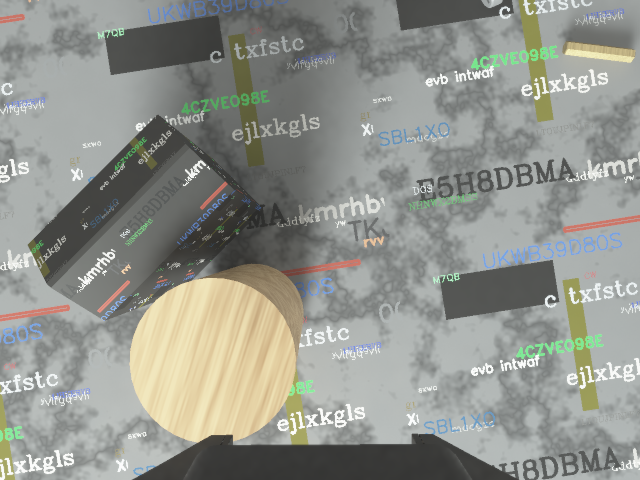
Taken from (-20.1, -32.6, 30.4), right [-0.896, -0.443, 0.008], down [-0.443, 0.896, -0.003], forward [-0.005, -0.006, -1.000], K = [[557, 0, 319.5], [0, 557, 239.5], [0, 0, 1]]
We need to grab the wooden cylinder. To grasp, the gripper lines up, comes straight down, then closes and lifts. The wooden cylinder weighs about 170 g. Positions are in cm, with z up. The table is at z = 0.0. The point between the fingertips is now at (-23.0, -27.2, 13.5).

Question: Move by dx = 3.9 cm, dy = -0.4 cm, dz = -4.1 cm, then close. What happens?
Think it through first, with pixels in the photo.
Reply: Open fingertips: (161, 348) and (304, 348)
Their height above the table: 9.4 cm
Way in: a finger hits the wooden cylinder at (135, 371).
Answer: A finger hits the wooden cylinder on the way in.

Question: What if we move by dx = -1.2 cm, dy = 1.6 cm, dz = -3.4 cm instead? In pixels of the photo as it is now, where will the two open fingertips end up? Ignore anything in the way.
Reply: (256, 464) and (404, 463)

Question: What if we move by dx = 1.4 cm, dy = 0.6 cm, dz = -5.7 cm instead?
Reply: (216, 390) and (349, 390)

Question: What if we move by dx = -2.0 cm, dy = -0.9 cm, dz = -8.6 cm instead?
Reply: (308, 378) and (426, 378)
